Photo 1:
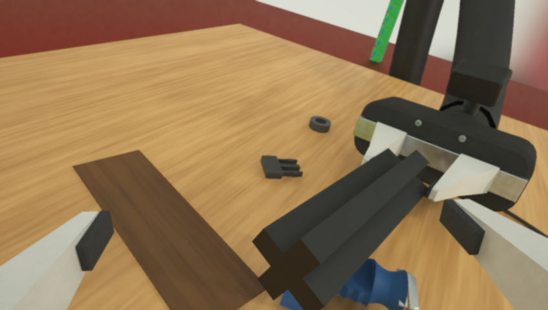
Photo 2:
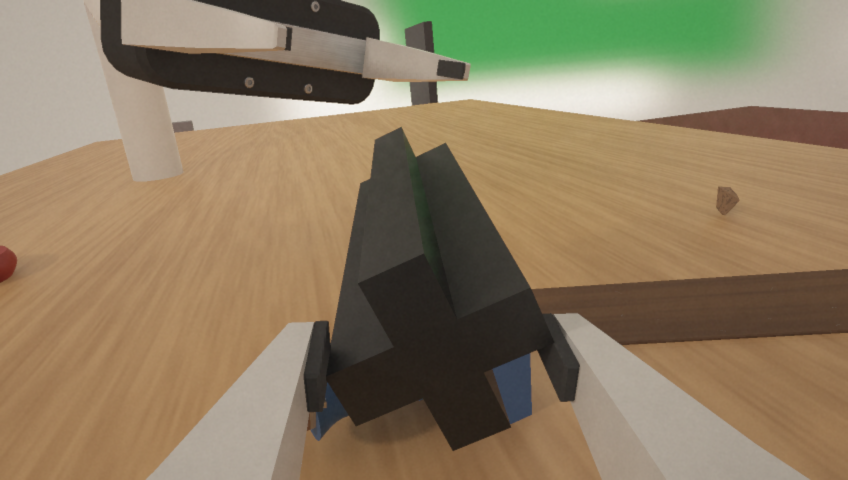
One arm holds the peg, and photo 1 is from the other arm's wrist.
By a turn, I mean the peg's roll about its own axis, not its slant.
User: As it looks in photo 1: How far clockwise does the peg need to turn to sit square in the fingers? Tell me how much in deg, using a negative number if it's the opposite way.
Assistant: -25
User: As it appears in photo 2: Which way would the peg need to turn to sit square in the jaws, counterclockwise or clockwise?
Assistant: Clockwise
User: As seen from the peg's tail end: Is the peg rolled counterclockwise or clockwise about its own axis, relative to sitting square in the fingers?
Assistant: Counterclockwise
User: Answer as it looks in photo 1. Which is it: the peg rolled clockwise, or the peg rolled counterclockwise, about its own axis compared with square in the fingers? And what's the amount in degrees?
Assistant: Clockwise, 25°
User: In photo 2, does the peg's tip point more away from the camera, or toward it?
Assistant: Away
